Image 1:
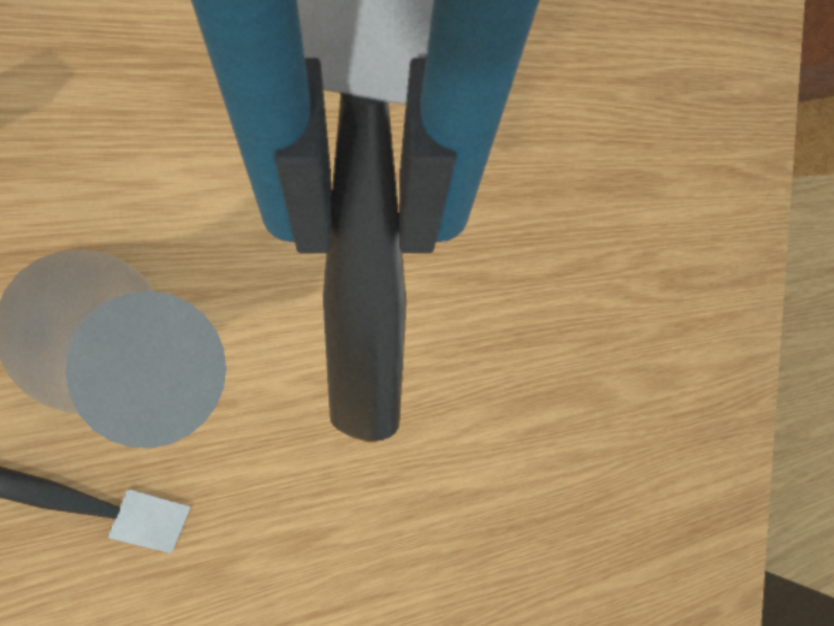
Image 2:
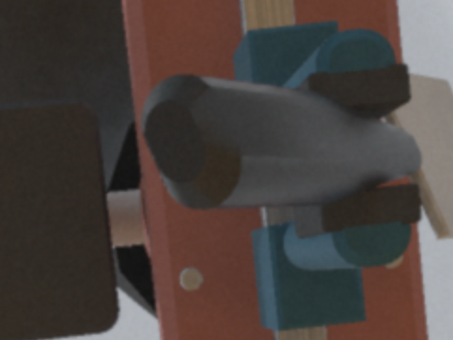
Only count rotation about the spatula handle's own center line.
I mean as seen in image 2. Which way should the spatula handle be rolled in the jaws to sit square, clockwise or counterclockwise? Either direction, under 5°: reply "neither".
clockwise
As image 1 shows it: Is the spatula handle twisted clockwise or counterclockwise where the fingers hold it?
clockwise
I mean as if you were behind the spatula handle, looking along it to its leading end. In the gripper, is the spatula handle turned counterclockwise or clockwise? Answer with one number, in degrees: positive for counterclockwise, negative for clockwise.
-20
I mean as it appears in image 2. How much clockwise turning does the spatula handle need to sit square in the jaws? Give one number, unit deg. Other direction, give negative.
20
